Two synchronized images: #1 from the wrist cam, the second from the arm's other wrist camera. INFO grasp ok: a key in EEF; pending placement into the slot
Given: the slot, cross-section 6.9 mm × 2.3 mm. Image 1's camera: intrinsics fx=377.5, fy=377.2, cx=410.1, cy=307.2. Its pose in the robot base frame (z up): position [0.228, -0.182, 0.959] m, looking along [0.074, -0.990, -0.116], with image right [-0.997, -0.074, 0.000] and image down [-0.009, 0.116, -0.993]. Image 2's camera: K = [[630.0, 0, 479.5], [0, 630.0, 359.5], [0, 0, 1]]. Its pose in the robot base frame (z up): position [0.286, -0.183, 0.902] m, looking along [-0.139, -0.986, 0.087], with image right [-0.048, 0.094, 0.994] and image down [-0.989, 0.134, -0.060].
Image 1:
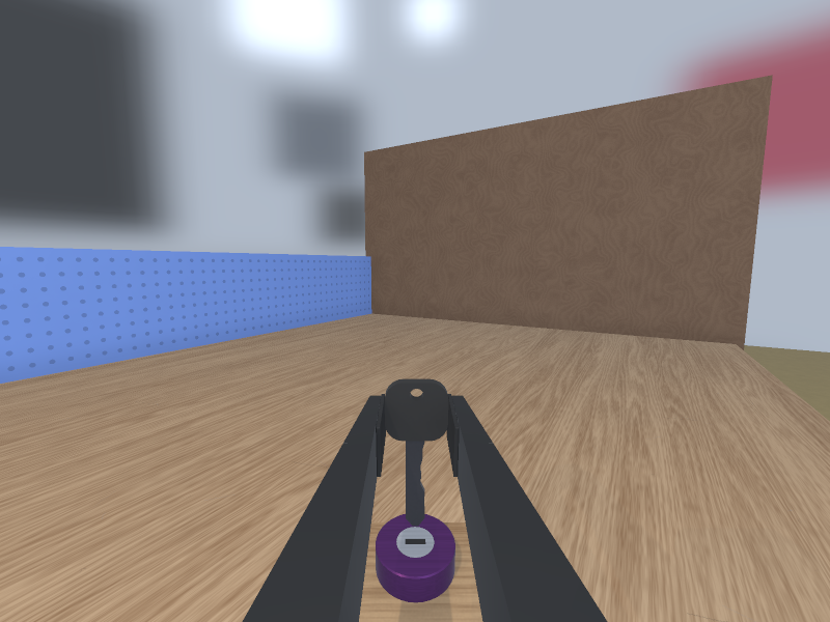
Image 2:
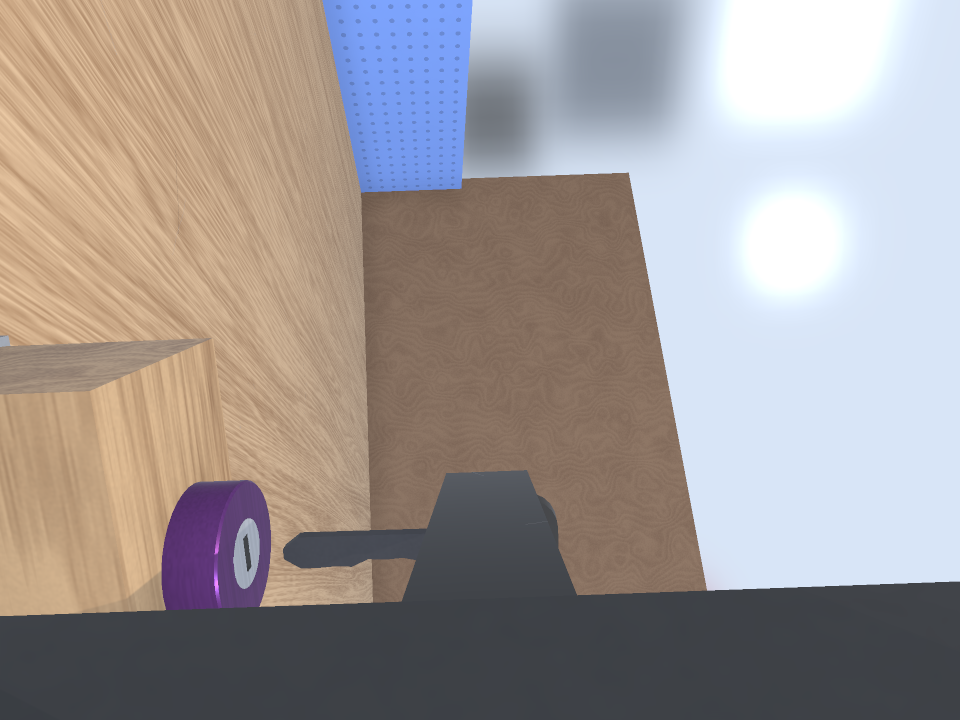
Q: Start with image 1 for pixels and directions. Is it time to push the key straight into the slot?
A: Yes. It's lined up and straight, so guide it straight in.
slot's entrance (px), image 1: (415, 541)
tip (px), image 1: (415, 523)
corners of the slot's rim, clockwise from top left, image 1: (405, 538), (425, 538), (425, 544), (405, 544)
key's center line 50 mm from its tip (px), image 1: (416, 383)
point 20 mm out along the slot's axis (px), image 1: (415, 489)
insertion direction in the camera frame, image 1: [0.00, 0.98, 0.21]
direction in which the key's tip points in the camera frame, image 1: [0.00, 0.98, 0.22]
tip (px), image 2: (284, 551)
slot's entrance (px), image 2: (247, 552)
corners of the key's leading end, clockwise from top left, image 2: (286, 544), (287, 553), (283, 559), (282, 549)
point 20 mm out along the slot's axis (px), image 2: (353, 549)
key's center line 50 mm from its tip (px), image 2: (552, 543)
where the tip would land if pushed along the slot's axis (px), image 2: (247, 553)
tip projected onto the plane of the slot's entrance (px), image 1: (415, 541)
